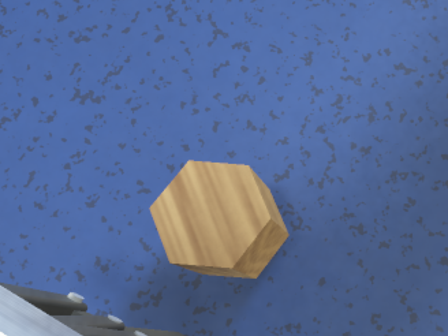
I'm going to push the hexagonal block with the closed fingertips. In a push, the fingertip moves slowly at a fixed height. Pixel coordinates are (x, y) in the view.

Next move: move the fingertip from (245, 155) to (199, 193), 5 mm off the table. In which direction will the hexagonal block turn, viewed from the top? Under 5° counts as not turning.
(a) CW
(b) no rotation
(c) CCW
c
